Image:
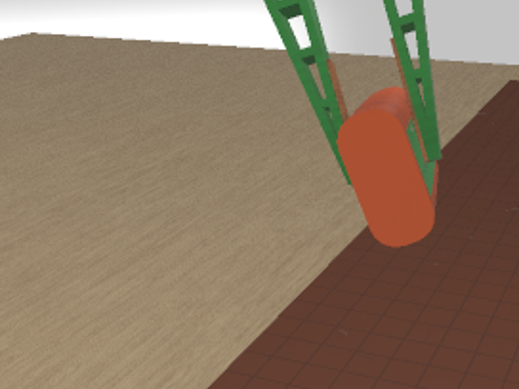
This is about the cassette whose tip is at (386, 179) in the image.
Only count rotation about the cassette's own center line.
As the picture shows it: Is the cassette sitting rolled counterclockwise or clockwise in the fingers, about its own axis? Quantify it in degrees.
3.4 degrees counterclockwise
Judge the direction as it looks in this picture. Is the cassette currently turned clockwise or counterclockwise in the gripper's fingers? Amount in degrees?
3.4 degrees counterclockwise
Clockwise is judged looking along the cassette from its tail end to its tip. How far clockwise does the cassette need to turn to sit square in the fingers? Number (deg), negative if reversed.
-3.4
